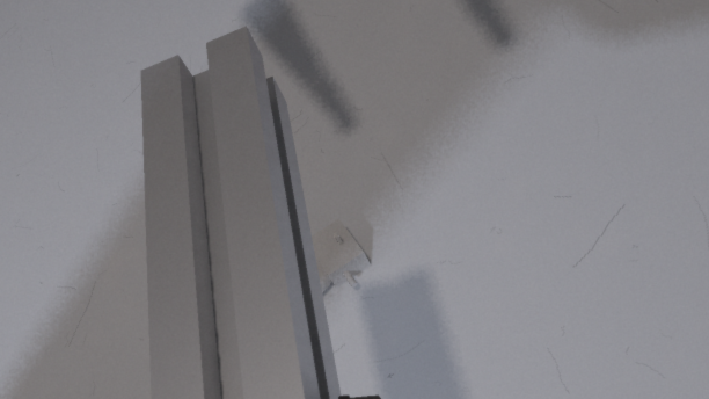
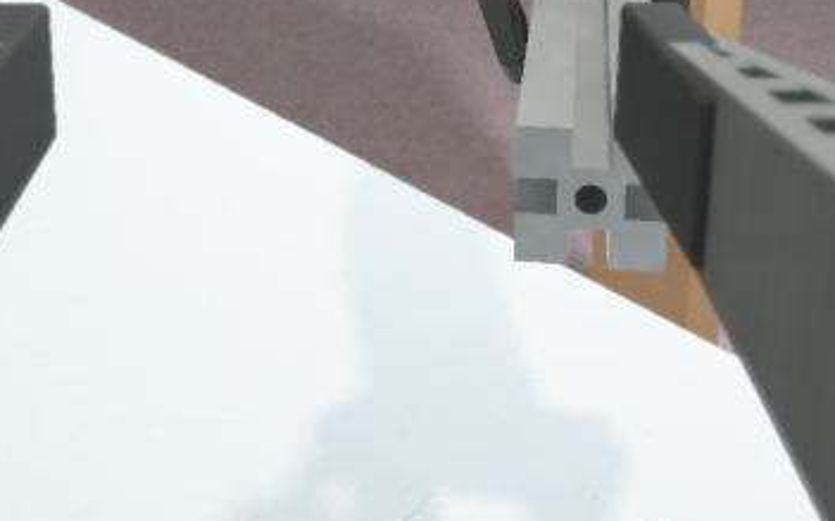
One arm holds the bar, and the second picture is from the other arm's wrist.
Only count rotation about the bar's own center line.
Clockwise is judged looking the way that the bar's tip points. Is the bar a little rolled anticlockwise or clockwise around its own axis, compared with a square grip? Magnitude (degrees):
19.8° anticlockwise
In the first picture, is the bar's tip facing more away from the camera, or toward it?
Away
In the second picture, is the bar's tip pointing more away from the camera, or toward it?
Toward
